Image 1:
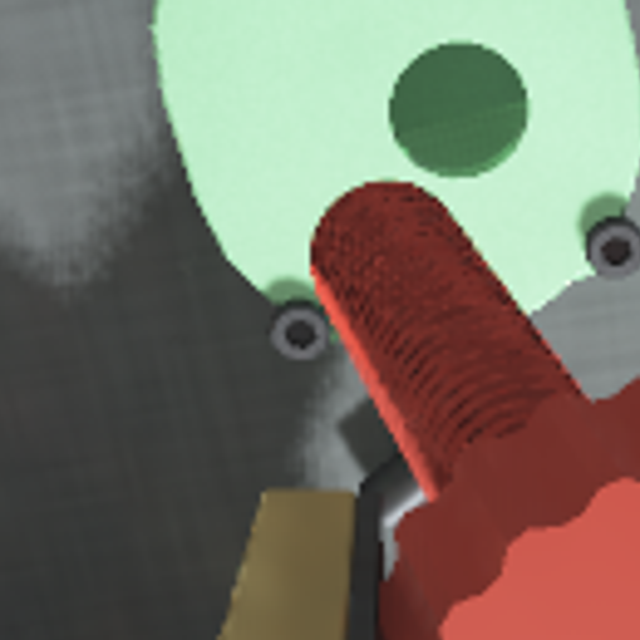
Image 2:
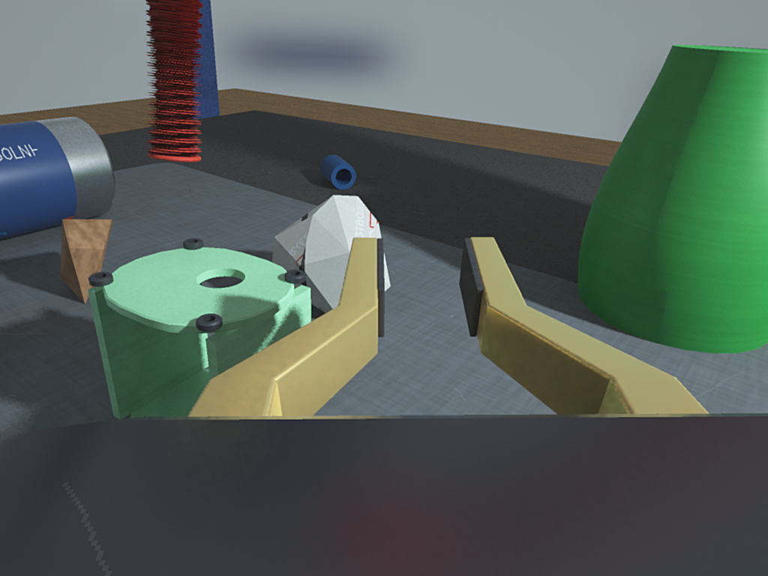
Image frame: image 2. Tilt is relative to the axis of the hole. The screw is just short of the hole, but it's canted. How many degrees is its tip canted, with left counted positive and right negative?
+6°
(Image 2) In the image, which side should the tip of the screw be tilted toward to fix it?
Right
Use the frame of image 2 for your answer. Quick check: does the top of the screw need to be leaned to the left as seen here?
Yes.
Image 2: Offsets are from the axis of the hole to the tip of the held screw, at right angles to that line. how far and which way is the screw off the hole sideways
7.9 mm left
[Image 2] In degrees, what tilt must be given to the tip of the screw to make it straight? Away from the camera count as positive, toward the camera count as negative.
+8°
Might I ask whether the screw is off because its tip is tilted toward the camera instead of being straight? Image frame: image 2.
Yes
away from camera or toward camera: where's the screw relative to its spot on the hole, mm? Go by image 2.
toward camera, 3.1 mm
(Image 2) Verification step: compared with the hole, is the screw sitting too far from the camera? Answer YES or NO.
NO
